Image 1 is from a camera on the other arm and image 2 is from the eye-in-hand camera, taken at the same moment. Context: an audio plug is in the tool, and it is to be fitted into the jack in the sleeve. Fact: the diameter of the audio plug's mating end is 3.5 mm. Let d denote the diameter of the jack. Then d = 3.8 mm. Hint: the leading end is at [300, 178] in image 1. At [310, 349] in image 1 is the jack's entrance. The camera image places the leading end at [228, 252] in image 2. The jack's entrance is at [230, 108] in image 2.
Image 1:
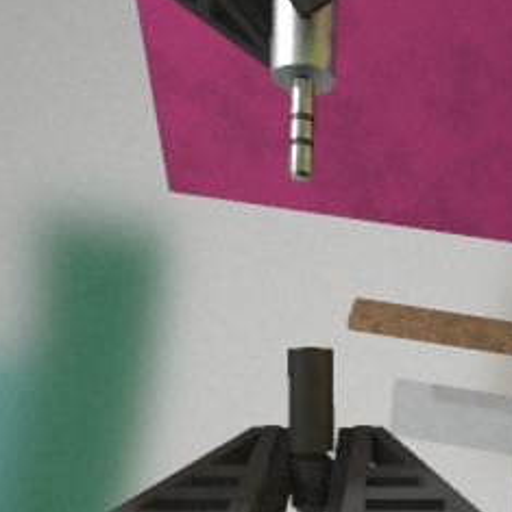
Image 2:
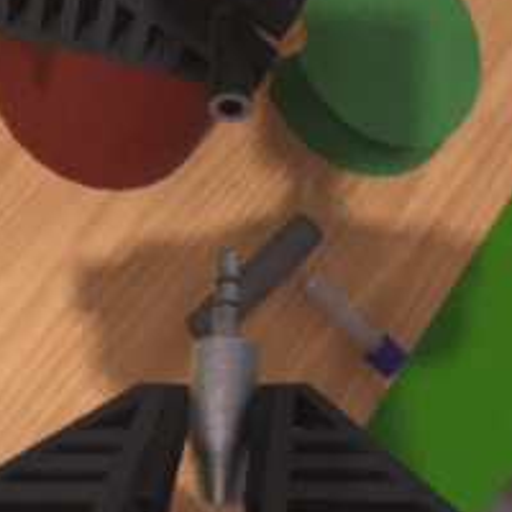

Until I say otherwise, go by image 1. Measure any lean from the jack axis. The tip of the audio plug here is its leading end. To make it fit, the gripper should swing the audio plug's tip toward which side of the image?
Right
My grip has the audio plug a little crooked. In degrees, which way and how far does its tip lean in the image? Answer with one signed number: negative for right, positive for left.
3°
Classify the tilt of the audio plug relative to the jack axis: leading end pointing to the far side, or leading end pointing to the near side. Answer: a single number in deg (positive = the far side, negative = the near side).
1
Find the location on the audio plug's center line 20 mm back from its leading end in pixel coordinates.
[304, 37]
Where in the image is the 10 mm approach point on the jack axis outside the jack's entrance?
[309, 281]
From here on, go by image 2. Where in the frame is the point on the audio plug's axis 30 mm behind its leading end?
[222, 462]
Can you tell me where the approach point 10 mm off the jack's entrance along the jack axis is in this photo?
[230, 165]
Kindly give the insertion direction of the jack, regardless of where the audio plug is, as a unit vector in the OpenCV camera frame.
[-0.02, -0.96, 0.28]
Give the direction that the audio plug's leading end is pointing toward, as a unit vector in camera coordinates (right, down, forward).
[0.00, -0.97, 0.25]
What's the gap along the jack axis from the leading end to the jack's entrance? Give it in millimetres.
24.7 mm
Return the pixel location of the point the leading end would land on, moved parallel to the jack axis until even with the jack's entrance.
[230, 103]
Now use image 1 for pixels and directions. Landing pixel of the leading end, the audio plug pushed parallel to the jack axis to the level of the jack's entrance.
[303, 349]
